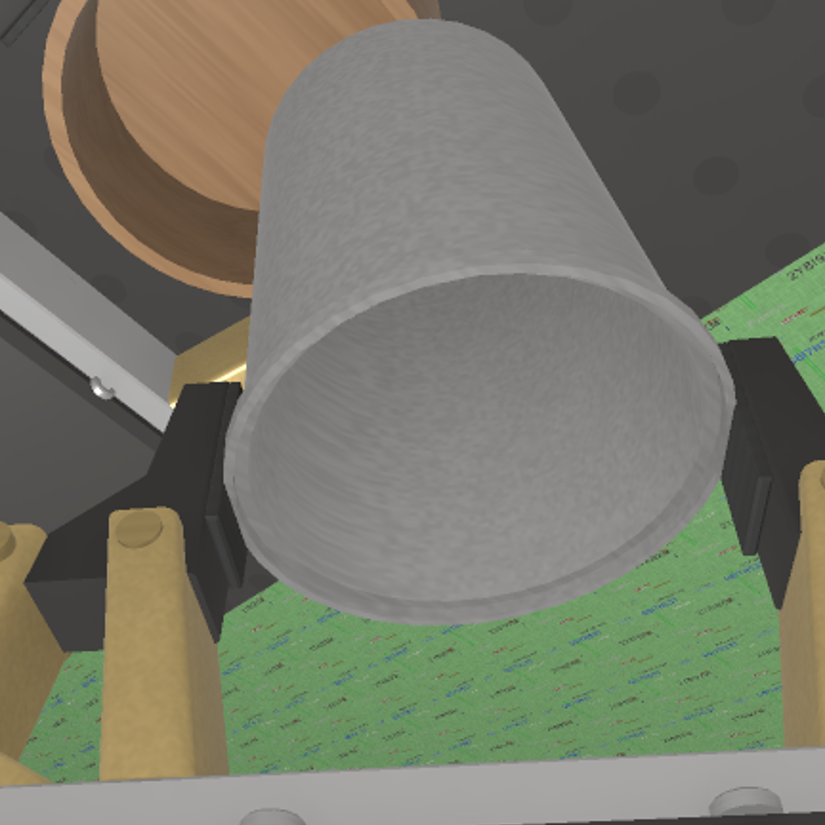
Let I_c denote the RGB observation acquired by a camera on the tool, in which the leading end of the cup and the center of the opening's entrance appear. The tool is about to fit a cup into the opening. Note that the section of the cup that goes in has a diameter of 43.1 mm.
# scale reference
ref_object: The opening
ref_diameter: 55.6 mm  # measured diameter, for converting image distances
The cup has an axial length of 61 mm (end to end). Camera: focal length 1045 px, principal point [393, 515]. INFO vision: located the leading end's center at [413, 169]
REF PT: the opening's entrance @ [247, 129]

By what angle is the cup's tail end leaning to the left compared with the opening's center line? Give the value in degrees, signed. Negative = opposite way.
-7.3

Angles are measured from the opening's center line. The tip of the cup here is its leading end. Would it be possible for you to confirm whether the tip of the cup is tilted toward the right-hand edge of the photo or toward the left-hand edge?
It is tilted toward the left-hand edge.

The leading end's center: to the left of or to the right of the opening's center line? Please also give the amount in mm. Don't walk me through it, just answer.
right, 25.0 mm

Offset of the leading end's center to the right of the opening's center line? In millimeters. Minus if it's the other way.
25.0

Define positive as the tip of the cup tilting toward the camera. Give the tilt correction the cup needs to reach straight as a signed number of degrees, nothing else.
-2.5
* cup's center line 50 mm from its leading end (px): [465, 404]
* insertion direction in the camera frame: [0.01, -0.71, 0.70]
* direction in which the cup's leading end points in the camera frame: [-0.11, -0.75, 0.65]
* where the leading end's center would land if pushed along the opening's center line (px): [412, 134]
